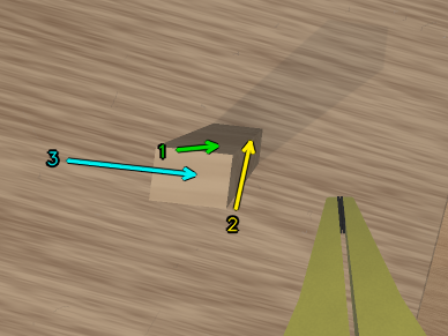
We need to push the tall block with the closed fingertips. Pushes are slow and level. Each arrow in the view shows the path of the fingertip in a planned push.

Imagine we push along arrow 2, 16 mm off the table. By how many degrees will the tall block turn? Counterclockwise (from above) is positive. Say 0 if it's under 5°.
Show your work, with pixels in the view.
The push goes from [235, 208] to [250, 142].
In the view, it goes mostly up.
The center of mass is at [218, 156]. Projected to the push's height, it's at [232, 146].
The push's line passes right of the center of mass.
Pushing up, right of the center of mass, turns it counterclockwise.
Answer: 42
